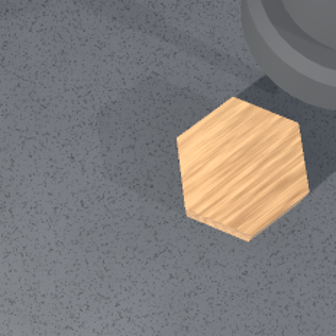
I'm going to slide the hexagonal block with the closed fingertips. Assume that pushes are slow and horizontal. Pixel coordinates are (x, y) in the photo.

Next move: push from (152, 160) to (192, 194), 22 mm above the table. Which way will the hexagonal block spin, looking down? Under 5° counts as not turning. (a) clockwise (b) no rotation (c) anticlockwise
c
